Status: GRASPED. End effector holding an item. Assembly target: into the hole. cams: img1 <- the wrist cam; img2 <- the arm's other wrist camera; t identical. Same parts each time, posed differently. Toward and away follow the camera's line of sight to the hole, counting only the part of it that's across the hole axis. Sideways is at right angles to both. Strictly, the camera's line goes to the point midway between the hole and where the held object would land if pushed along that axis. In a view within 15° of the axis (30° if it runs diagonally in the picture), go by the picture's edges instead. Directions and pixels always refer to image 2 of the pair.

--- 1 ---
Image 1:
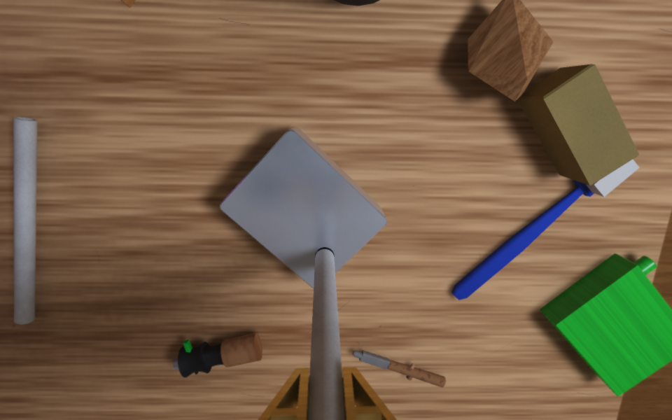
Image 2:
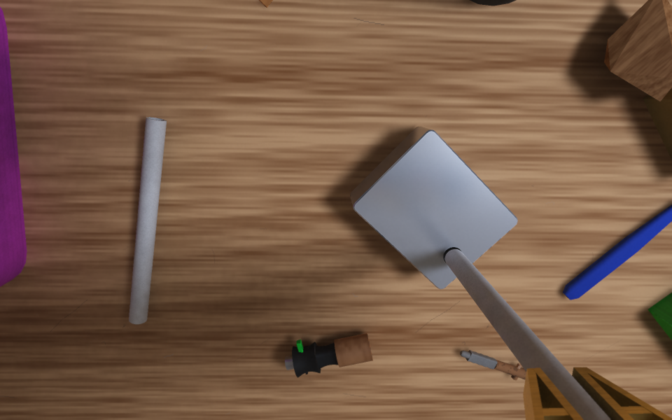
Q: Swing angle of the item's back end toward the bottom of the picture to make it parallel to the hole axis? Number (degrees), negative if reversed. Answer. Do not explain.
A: 0
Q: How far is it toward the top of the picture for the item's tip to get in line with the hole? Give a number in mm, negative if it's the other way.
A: 0
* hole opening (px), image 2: (452, 256)

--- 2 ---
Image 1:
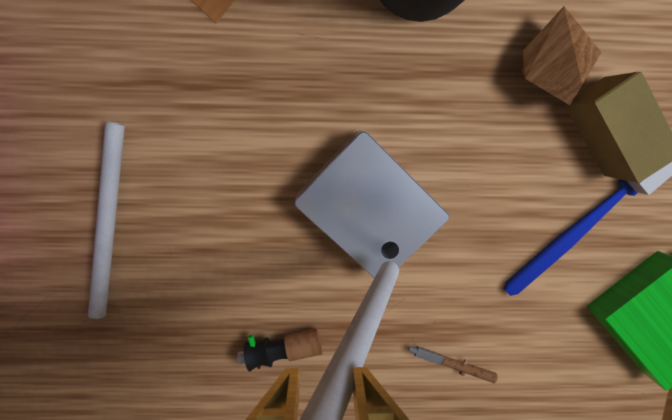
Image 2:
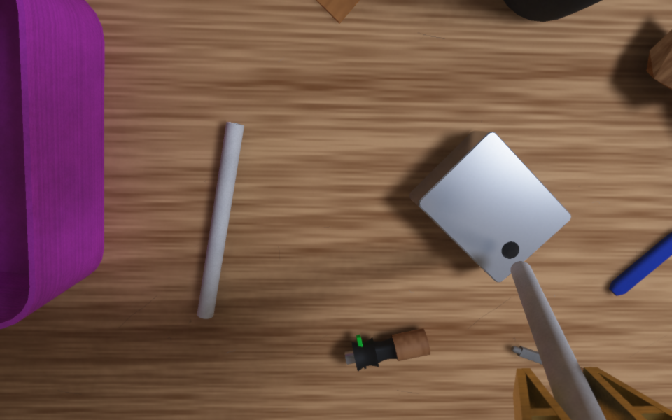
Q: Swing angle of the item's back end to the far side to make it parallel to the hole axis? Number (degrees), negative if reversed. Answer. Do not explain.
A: +15
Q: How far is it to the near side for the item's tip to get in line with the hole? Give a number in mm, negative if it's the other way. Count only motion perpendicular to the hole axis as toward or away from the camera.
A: 0
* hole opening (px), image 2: (510, 250)

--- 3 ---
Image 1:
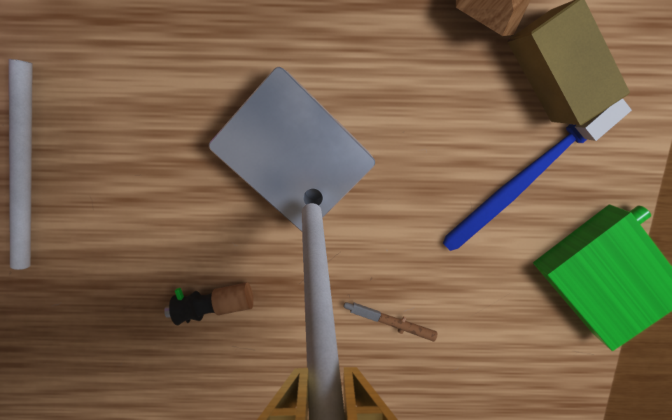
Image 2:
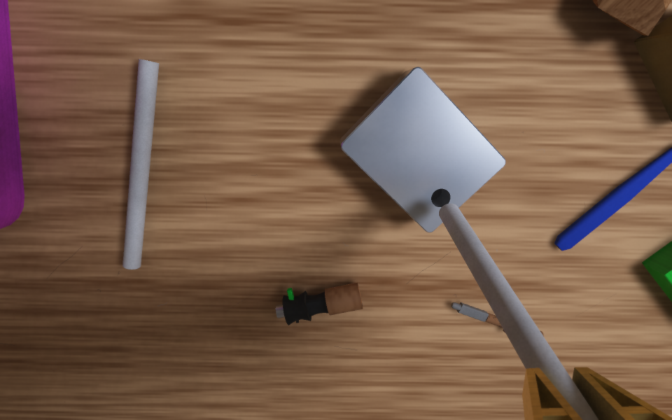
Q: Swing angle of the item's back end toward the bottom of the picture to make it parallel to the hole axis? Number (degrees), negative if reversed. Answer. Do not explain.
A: -17
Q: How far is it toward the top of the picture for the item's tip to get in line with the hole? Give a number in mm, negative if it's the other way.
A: +3
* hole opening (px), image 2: (440, 198)
